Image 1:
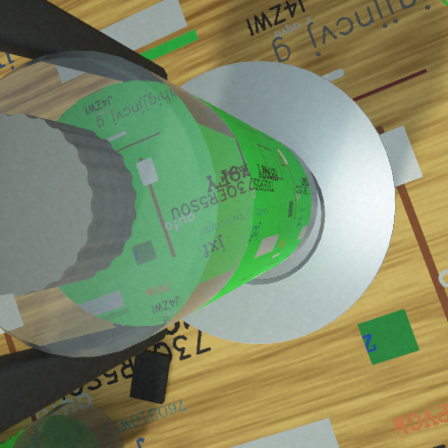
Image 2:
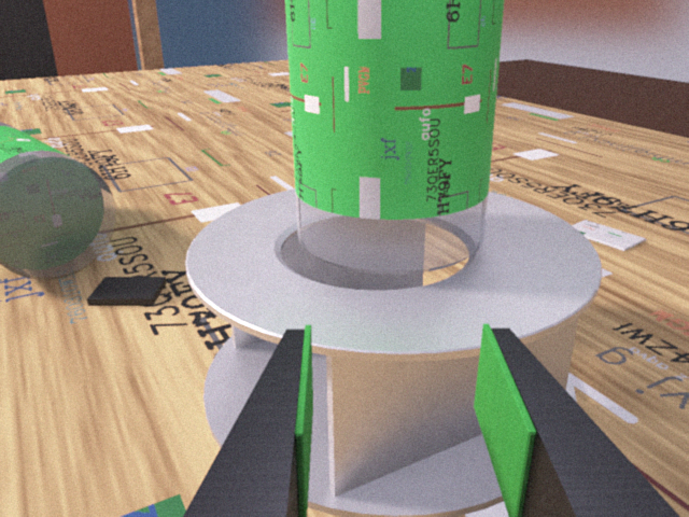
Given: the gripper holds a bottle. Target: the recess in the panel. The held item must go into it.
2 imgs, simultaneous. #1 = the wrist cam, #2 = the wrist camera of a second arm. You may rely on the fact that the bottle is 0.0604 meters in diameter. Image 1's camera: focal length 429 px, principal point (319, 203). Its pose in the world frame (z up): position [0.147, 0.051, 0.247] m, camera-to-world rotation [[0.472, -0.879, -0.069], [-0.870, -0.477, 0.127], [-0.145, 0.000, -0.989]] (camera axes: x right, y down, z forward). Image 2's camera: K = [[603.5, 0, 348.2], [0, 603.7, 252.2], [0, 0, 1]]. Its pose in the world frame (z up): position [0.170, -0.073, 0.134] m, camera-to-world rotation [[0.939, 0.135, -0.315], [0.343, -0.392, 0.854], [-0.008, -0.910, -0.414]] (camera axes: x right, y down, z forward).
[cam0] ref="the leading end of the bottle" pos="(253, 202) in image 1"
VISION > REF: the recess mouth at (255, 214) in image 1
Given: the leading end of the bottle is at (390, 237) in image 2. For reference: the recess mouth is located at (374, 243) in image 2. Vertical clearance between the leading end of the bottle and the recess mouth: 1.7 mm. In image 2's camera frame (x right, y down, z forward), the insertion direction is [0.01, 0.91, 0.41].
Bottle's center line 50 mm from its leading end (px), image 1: (208, 203)
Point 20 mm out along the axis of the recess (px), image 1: (240, 215)
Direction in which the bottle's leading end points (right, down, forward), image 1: [0.16, 0.00, 0.99]
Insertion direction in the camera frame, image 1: [0.14, 0.00, 0.99]
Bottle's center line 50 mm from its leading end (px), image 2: (392, 79)
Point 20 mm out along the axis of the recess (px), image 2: (375, 184)
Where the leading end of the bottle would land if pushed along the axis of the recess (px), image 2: (390, 242)
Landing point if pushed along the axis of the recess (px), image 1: (254, 202)
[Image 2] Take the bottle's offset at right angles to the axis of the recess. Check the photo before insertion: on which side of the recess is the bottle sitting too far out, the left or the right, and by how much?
The right, 5 mm
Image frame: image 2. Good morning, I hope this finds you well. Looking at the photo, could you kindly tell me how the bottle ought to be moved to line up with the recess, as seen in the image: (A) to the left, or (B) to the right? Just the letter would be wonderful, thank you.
A
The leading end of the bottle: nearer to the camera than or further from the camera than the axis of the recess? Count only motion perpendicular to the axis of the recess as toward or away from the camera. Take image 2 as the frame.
Further
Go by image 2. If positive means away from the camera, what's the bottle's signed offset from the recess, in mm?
+1 mm
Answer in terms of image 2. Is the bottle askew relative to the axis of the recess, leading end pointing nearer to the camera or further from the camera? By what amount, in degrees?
Nearer, 1 degree
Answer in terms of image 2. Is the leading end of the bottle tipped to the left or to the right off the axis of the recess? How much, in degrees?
0 degrees
